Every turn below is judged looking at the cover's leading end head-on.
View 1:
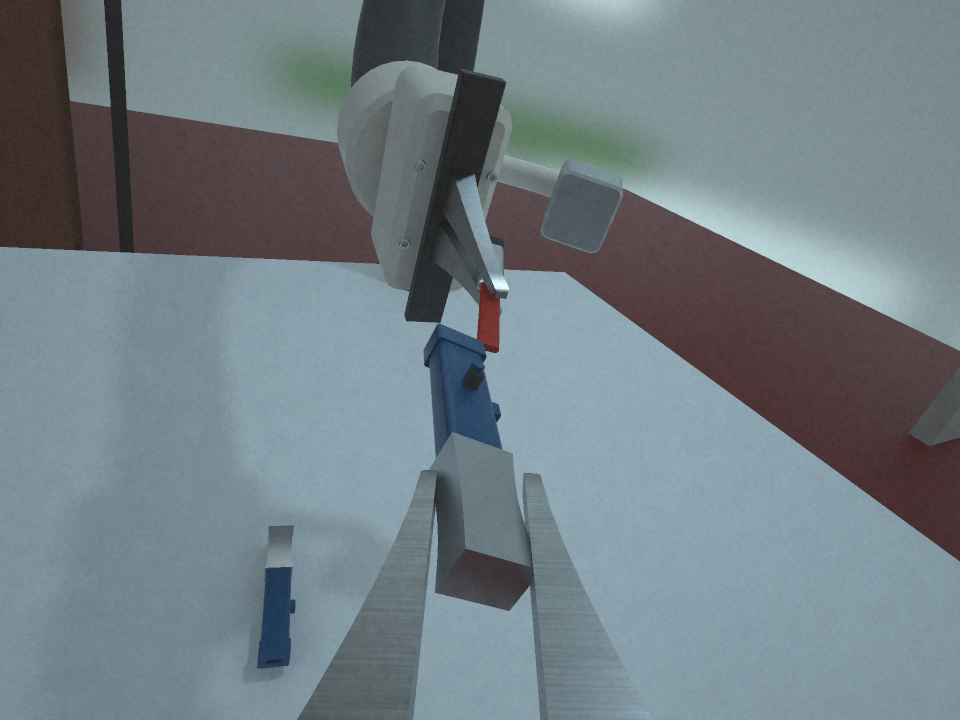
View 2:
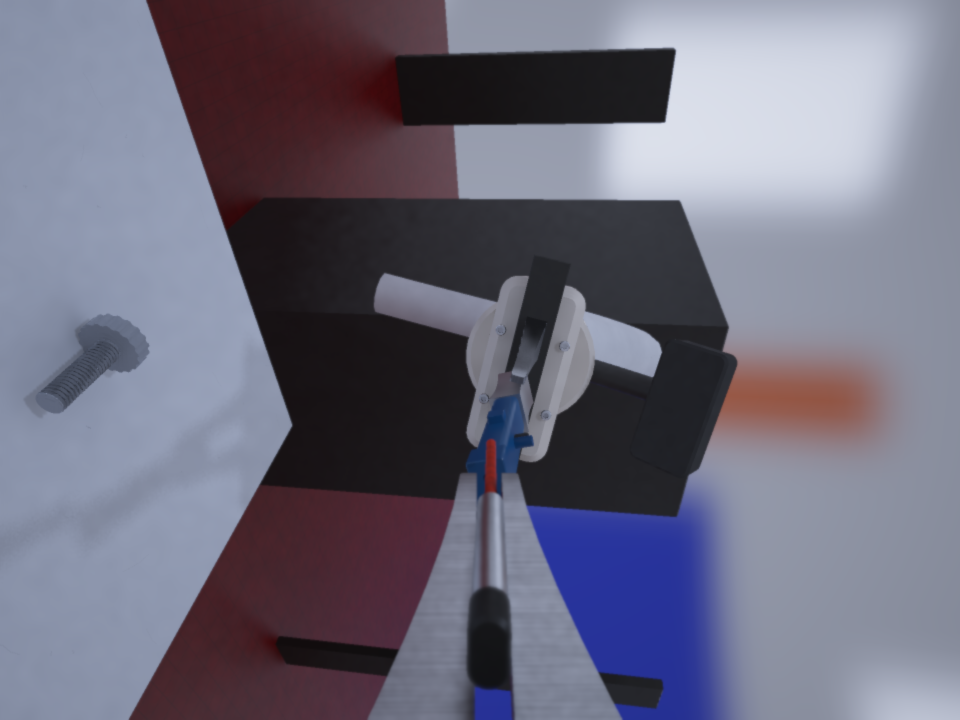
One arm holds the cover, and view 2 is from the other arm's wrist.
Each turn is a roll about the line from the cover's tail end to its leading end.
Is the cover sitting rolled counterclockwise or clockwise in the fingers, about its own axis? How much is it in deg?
26° counterclockwise

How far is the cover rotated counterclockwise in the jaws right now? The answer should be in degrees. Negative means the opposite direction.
26
